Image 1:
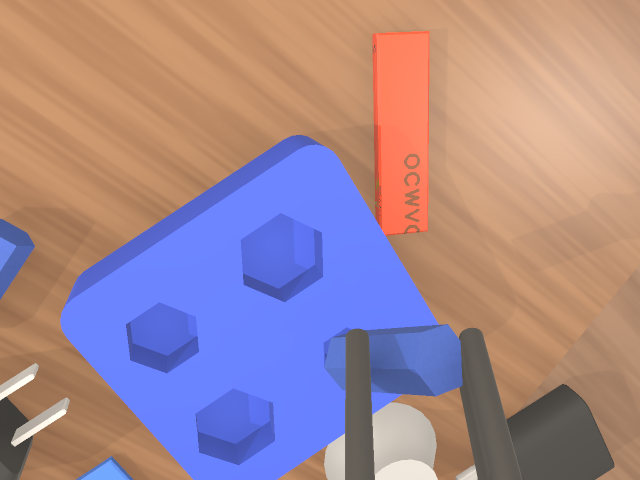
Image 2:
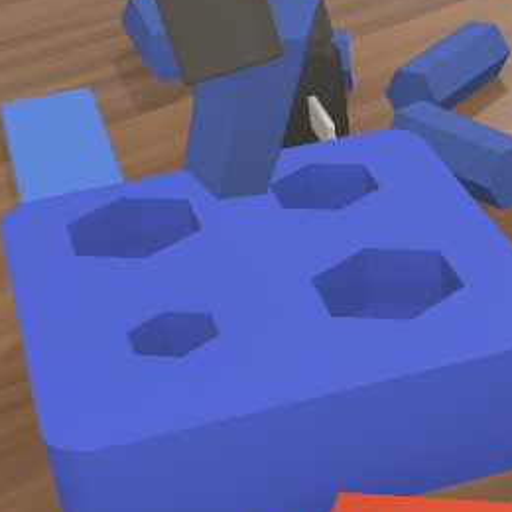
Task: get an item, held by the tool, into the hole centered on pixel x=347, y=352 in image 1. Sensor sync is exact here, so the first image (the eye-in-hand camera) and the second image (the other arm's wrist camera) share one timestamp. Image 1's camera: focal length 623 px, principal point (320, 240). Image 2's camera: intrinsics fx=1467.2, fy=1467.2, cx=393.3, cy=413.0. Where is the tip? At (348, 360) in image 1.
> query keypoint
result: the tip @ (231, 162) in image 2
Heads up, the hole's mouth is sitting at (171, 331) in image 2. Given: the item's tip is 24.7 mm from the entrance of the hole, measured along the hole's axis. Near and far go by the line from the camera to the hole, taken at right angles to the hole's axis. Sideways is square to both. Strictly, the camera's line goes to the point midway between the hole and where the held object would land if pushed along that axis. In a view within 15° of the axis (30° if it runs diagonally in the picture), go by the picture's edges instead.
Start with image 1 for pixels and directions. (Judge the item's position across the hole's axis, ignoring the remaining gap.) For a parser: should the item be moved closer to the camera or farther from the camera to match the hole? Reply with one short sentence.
It should be moved farther from the camera.
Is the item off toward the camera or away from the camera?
toward the camera
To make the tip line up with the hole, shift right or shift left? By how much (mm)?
Right, 0.6 mm
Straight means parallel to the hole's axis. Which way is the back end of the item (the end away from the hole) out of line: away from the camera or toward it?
Toward it
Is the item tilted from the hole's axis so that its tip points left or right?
Left
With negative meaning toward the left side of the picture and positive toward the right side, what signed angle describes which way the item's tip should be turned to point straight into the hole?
+29°
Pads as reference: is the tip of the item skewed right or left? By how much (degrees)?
Left, 35°
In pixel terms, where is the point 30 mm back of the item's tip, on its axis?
(437, 359)
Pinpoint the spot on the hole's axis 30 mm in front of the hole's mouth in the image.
(381, 410)
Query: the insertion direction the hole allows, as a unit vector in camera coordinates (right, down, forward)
[-0.22, -0.27, 0.94]
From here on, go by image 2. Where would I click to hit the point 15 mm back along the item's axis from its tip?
(246, 91)
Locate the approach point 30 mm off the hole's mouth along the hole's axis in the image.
(135, 144)
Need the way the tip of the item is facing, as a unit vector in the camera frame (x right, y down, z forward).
[-0.23, 0.47, 0.85]
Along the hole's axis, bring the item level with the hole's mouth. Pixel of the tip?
(255, 313)
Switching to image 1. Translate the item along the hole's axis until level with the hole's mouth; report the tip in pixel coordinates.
(324, 318)
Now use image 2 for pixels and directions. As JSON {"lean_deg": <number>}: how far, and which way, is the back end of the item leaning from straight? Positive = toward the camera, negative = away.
{"lean_deg": 29}
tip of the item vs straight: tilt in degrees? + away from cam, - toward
+29°
